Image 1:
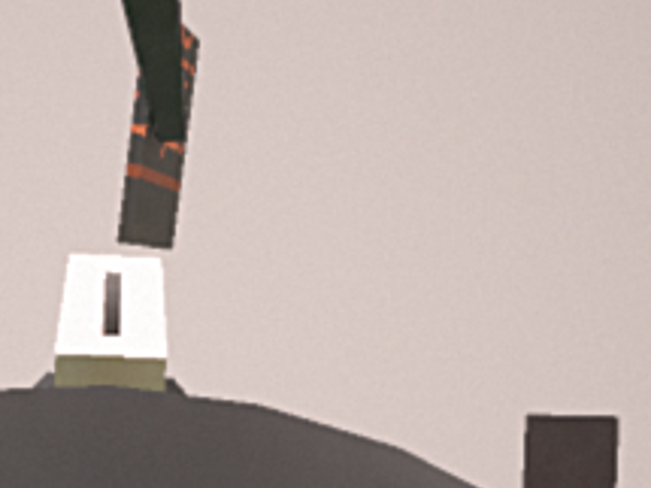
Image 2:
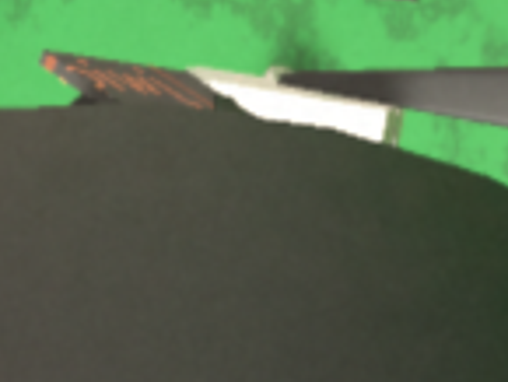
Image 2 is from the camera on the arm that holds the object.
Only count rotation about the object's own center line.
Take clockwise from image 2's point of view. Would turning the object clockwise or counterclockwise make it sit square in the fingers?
Counterclockwise
